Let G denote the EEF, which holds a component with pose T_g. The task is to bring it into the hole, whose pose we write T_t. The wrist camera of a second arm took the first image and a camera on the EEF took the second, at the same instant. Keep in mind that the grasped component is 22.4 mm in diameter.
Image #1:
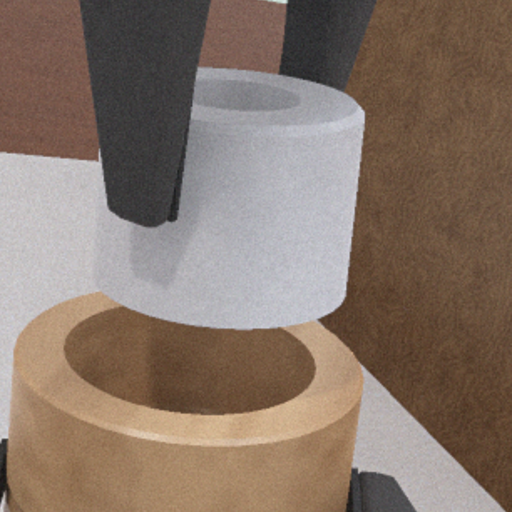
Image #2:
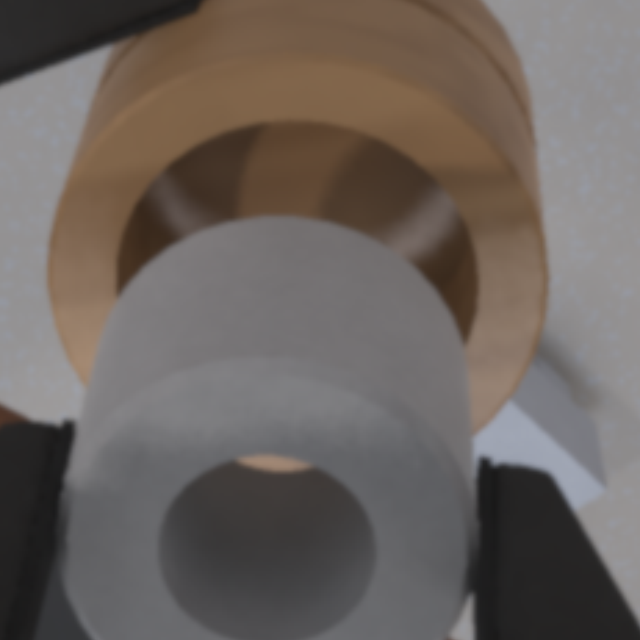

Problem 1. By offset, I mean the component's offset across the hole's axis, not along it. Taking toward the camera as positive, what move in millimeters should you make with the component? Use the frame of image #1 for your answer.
-1.4 mm
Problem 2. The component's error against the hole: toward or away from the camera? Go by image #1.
Toward
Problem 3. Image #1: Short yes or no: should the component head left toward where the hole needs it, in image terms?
Yes
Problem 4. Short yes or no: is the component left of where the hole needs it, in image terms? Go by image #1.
No
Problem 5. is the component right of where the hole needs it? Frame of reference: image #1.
yes
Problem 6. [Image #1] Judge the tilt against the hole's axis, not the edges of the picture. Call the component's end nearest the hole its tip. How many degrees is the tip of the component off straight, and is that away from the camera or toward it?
2°, toward the camera
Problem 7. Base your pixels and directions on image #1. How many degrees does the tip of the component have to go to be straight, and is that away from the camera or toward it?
2°, away from the camera
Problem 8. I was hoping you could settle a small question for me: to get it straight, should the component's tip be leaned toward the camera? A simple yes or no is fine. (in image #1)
No
